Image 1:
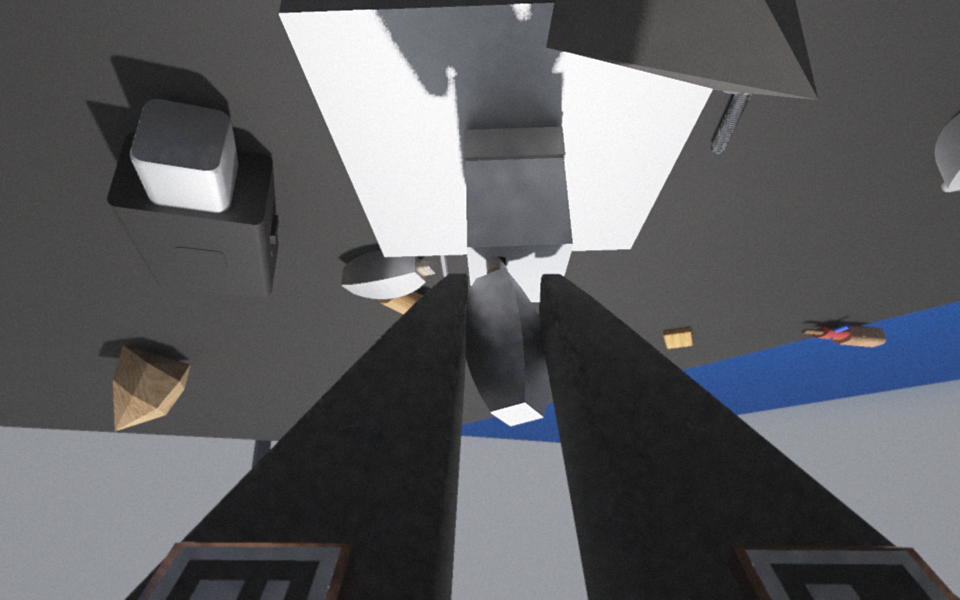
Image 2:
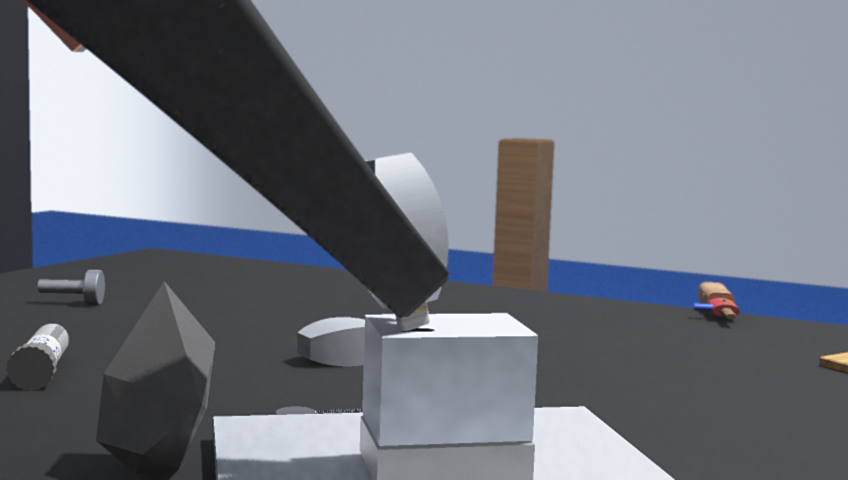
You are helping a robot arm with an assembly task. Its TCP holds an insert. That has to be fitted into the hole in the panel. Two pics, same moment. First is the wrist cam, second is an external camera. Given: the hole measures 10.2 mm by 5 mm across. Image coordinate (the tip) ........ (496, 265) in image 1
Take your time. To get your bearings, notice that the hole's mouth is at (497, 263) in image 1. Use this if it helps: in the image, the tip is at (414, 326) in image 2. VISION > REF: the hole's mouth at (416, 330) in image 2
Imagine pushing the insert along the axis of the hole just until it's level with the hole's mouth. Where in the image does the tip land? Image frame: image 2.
(414, 330)
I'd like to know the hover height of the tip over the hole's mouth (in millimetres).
1 mm
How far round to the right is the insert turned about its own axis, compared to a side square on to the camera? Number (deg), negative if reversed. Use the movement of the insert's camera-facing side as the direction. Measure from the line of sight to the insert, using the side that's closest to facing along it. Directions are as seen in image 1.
-20.7
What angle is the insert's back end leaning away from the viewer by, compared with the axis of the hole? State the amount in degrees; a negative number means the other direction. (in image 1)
-11.1
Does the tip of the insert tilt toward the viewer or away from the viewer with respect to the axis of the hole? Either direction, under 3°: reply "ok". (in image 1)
Away
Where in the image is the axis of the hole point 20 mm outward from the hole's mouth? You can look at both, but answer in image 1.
(500, 325)
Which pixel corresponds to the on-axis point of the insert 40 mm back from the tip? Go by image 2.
(388, 185)
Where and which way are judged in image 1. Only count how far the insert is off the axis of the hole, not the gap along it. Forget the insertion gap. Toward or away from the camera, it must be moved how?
Away from the camera
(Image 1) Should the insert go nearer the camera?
No
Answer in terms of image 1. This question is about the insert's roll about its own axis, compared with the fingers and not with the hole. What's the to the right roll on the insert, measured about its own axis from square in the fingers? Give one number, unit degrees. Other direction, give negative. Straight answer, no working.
-26.5
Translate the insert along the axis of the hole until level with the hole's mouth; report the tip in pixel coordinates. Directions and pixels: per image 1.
(496, 262)
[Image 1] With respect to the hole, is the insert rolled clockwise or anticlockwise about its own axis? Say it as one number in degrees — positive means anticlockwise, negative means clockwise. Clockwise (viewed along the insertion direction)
24.7
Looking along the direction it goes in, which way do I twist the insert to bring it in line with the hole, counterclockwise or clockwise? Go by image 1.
Twist it 24.7° clockwise.
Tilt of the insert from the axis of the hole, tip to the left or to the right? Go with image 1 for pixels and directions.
Left
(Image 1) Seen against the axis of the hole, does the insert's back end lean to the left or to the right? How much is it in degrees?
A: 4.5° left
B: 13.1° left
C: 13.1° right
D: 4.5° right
D
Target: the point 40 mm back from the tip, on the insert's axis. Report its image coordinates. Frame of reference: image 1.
(513, 386)
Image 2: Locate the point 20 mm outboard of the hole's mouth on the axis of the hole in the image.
(419, 259)
